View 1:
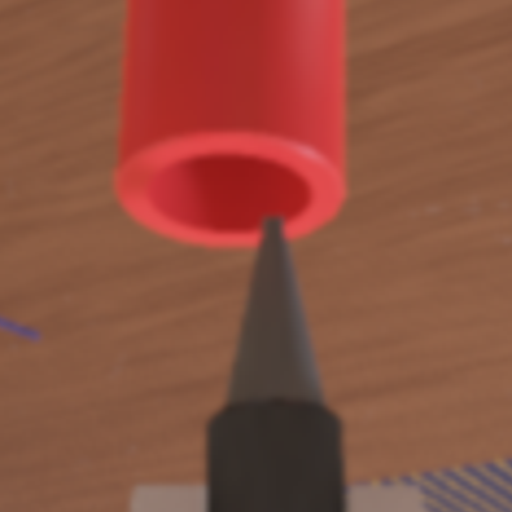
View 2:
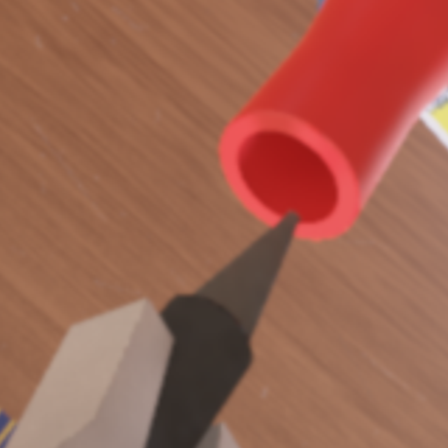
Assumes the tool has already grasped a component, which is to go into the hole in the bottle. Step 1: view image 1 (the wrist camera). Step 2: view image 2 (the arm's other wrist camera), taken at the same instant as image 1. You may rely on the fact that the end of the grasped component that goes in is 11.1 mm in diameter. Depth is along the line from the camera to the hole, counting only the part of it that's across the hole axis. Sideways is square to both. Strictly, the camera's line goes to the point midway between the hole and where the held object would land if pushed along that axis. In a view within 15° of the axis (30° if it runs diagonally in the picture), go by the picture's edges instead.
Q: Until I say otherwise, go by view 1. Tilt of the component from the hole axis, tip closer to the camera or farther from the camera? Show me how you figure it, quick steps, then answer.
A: Tip at (273, 219)
30 mm back along its center line: (275, 492)
If it were straight, that would be at (269, 486)
The difference has a component of 6.4 px farther from the camera
At about 2.93 px/mm, that's 6.4 / 2.93 = 2.2 mm
Its rear end leans asin(2.2 / 30) = 4° that way, so its tip points closer to the camera
So: Closer

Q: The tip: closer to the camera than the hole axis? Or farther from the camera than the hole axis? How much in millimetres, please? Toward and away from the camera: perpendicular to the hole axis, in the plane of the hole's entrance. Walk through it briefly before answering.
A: View 1: tip at (273, 219), hole at (229, 195)
View 2: tip at (294, 216), hole at (286, 177)
Let g be the gap along the axis, d the offset away from view 1's camera, and s the offset to the right in view 1
s ≈ 4.8 mm
In view 1 it looks 2.5 mm out along the axis: 0.88 g + 0.48 d - 0.01 s = 2.5
In view 2 it looks 4.5 mm across the axis (right is positive): -0.59 d + 0.81 s = 4.5
Solving: g = 3.5 mm, d = -1.0 mm
So: Closer, 1.0 mm

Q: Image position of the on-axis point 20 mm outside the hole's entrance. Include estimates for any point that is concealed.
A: (225, 365)

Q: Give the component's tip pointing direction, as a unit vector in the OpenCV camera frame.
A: [0.00, -0.96, 0.29]

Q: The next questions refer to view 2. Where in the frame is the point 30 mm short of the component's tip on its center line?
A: (177, 377)

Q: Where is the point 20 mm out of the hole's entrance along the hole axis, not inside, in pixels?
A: (219, 269)

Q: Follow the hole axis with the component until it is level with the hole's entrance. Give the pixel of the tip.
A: (304, 201)

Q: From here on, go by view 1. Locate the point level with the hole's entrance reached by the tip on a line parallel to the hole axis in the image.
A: (273, 191)
